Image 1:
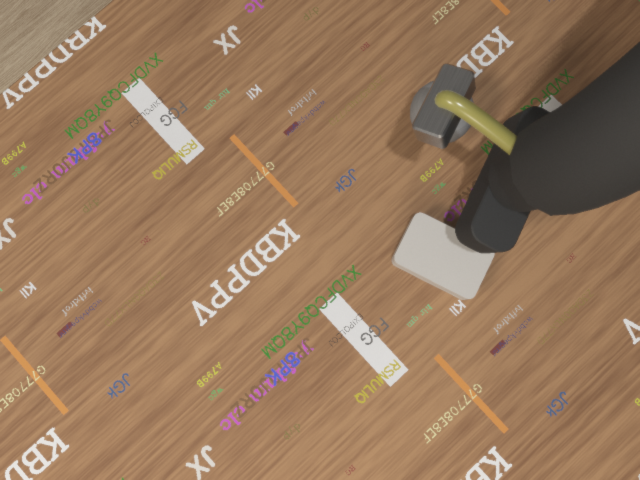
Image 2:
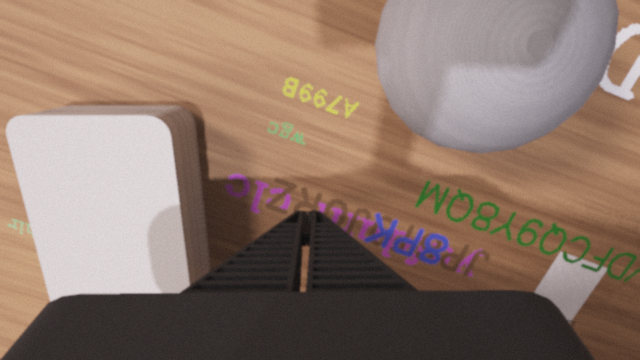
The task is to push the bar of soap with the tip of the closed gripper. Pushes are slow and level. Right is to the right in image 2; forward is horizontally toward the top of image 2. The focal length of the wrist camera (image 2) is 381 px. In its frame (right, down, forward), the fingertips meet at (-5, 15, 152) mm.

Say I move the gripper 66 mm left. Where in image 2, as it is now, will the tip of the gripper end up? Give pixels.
(143, 216)

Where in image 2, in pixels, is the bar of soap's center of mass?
(124, 218)

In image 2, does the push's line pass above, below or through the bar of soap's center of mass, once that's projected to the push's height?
Through it

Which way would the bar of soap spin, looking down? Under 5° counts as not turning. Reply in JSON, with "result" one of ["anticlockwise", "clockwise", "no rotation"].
{"result": "no rotation"}
